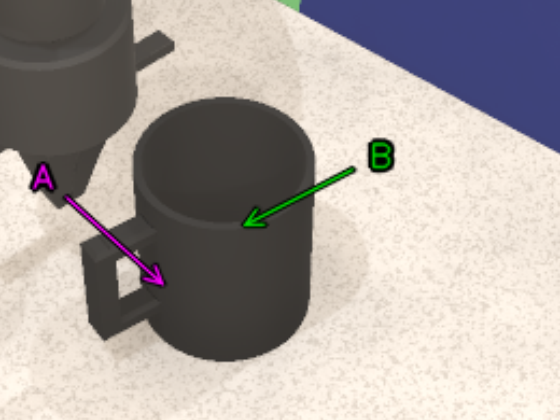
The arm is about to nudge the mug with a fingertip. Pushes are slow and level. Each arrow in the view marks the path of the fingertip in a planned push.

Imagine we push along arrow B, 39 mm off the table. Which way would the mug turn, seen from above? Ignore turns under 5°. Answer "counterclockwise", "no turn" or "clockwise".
no turn

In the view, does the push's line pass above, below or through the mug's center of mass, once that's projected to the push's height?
Through it

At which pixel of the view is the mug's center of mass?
(212, 246)

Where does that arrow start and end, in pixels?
From (352, 169) to (245, 224)
